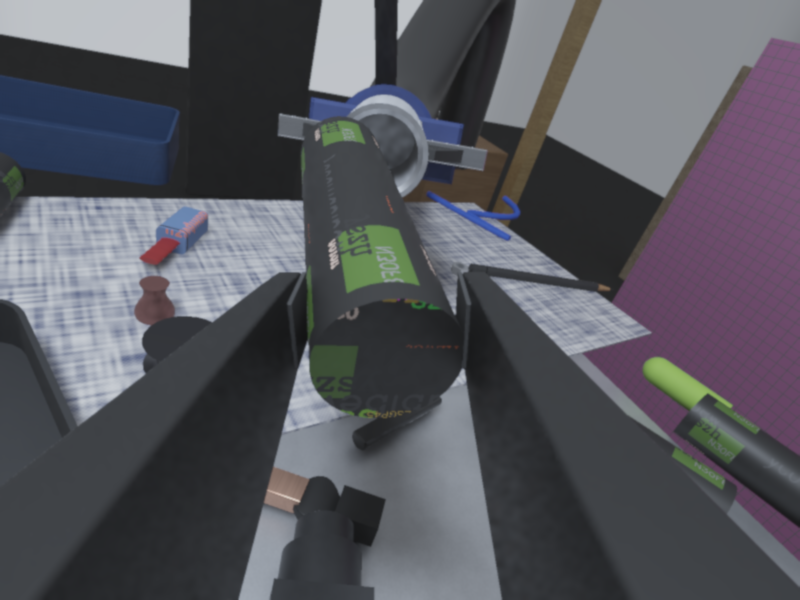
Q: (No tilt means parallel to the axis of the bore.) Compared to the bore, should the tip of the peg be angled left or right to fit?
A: Right.
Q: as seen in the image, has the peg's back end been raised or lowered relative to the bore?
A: it's been lowered.
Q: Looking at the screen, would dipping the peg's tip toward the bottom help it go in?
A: Yes
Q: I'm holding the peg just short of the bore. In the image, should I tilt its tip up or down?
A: Down
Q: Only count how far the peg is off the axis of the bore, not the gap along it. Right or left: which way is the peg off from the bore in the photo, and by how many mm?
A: Left, 16 mm
